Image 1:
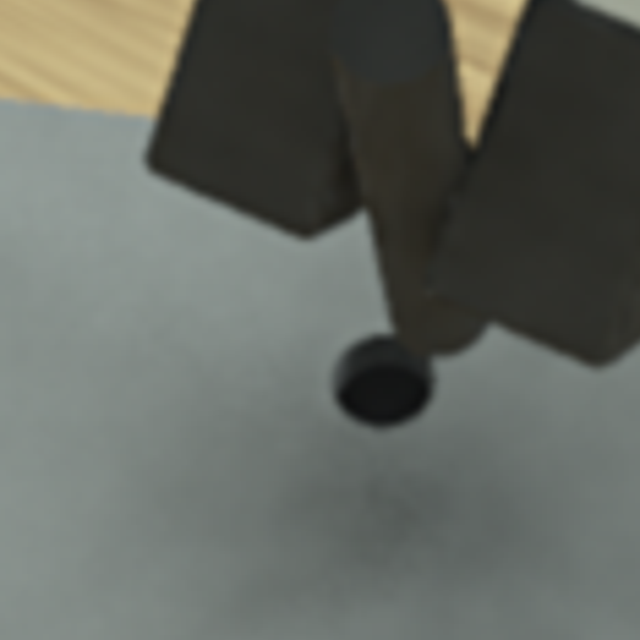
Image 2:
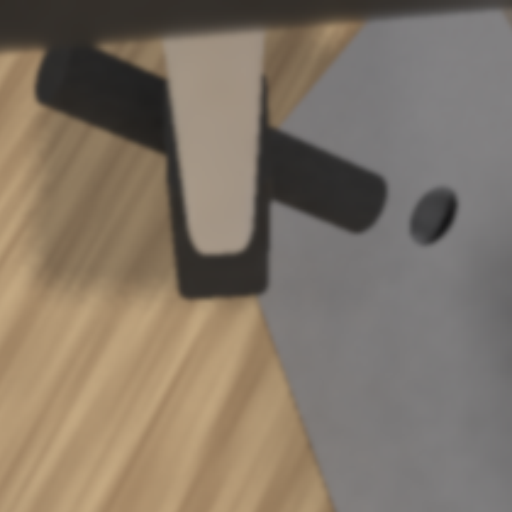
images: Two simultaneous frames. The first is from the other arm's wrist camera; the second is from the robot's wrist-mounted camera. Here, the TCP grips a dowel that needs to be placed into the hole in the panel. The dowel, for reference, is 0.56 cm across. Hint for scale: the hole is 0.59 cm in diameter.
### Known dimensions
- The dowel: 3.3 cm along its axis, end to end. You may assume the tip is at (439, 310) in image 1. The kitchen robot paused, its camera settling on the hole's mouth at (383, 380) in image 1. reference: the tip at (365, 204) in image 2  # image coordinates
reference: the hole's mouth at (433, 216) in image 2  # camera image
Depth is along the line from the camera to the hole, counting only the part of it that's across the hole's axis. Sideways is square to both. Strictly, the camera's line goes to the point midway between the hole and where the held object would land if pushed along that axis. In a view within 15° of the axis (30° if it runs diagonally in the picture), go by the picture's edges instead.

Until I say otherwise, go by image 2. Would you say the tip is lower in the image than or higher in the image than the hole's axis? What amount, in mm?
2 mm lower
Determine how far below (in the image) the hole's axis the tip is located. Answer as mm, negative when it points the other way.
2
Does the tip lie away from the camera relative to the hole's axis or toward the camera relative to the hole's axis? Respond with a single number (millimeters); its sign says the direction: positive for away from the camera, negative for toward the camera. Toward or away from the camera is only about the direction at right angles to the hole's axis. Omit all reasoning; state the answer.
-3
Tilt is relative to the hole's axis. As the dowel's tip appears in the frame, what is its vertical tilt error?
Tip tilted up
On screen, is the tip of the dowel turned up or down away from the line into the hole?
up
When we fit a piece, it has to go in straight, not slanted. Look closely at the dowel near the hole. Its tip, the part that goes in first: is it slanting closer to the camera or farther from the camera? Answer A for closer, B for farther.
A
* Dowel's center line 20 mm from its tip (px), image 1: (412, 151)
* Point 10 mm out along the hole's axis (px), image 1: (376, 304)
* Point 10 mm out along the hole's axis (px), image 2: (361, 180)
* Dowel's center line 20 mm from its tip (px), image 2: (187, 127)
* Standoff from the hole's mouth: 11 mm
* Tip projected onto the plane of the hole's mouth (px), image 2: (443, 242)
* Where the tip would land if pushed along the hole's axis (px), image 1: (444, 393)
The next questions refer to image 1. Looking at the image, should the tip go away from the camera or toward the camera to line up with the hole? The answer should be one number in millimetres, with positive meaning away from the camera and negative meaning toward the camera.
1
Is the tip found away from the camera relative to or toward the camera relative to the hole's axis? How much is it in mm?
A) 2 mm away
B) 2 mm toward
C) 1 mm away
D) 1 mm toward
D
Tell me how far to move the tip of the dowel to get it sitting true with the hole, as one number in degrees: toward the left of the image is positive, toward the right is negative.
3°
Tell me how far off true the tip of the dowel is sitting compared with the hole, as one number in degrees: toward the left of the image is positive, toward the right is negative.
-3°
